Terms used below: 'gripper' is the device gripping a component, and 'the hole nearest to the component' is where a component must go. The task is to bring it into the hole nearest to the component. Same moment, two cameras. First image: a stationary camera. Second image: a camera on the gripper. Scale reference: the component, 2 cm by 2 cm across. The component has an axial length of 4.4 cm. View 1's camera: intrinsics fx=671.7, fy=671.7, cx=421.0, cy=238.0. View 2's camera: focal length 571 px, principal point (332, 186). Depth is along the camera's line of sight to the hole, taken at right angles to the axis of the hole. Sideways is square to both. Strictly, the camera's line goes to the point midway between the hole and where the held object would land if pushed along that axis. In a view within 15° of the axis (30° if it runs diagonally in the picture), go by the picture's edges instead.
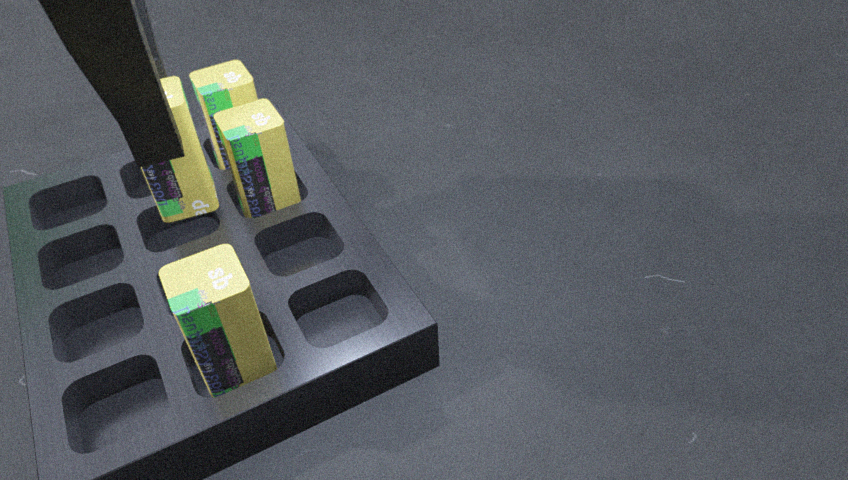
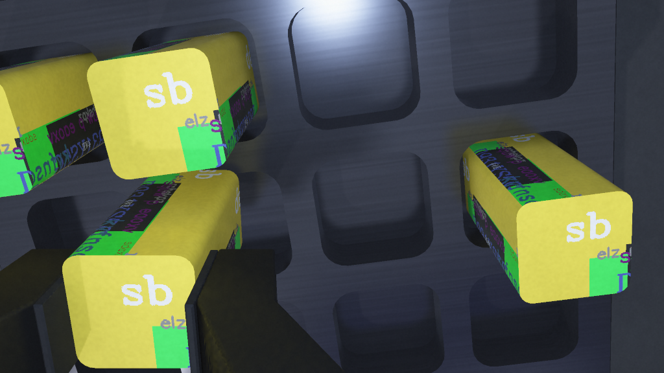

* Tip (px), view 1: (188, 200)
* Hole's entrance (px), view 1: (177, 221)
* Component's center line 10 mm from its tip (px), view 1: (180, 178)
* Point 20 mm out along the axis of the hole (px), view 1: (160, 177)
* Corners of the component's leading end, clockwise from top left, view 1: (158, 191), (212, 177), (220, 209), (163, 224)
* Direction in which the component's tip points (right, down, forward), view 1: [0.05, 0.73, 0.68]
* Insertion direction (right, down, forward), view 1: [0.05, 0.73, 0.68]
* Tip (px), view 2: (196, 211)
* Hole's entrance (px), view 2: (231, 229)
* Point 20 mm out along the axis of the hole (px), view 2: (214, 267)
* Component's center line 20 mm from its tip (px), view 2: (173, 249)
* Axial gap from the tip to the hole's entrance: 2.7 mm
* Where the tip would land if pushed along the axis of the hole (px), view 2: (199, 207)
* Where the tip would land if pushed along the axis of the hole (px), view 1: (190, 205)
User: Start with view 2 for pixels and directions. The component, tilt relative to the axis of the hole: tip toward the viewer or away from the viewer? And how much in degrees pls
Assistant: 0.1° toward
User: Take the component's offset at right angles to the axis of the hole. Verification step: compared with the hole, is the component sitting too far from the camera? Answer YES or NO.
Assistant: NO
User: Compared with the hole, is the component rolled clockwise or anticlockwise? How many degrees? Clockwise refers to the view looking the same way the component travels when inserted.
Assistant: 8.1° clockwise
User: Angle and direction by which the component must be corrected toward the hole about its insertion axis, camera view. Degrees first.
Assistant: 8.1° counterclockwise
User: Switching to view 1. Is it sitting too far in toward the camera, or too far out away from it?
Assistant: Too far out away from it
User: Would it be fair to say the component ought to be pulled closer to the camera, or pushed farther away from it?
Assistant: pulled
